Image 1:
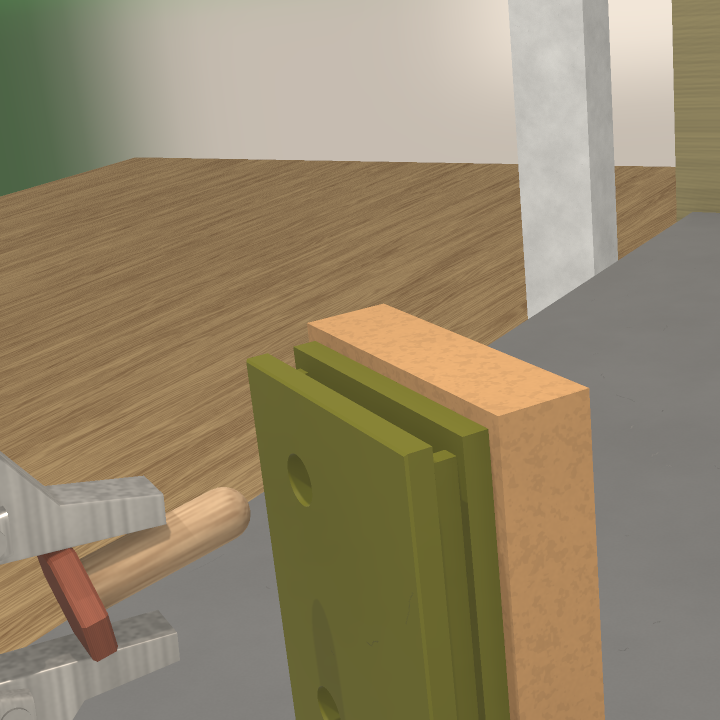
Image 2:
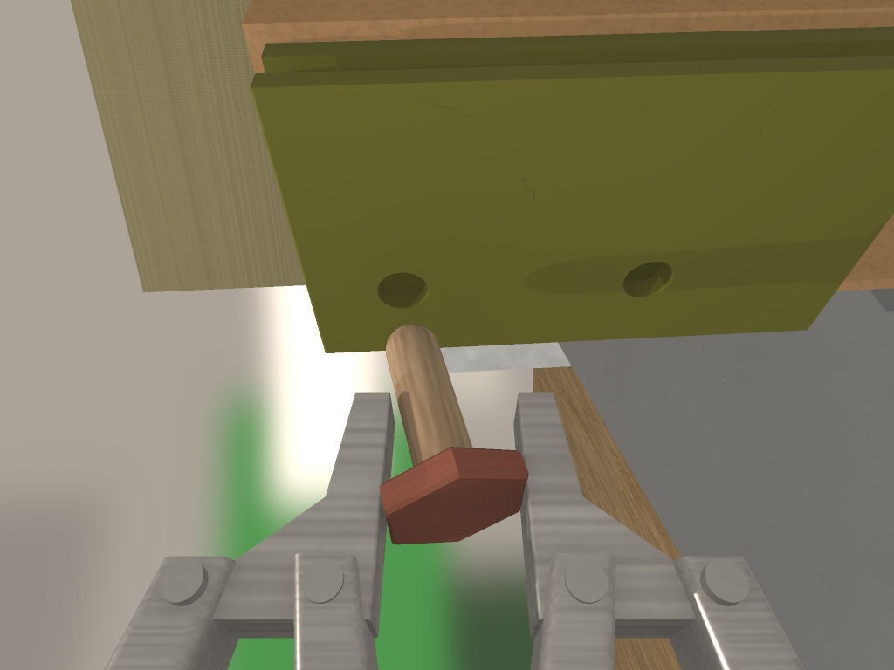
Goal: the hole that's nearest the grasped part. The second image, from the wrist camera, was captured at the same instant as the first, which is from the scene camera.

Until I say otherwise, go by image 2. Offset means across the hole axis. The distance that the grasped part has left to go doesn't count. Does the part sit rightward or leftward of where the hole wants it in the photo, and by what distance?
Rightward, 0.7 mm
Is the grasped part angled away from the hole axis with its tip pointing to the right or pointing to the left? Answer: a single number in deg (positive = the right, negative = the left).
-11.6
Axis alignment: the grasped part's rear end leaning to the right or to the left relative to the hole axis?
Right
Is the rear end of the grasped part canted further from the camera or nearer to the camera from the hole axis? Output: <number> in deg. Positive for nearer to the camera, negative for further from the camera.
1.1
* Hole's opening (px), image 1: (299, 480)
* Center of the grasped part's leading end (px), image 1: (246, 501)
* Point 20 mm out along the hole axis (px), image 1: (184, 515)
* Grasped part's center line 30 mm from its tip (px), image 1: (74, 594)
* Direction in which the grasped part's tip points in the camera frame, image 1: [0.83, -0.42, 0.35]
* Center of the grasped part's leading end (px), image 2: (407, 331)
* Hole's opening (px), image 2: (402, 291)
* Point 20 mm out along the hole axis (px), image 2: (403, 384)
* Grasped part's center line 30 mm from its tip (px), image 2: (455, 498)
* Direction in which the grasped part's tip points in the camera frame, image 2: [-0.26, -0.73, 0.63]
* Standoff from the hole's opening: 9.7 mm
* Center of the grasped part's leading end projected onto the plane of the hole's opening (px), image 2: (406, 289)
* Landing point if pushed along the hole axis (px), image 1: (301, 484)
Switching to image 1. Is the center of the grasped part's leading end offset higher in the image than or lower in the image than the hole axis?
Lower
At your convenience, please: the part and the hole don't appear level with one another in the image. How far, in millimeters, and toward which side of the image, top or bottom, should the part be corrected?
Toward the top, 0.8 mm
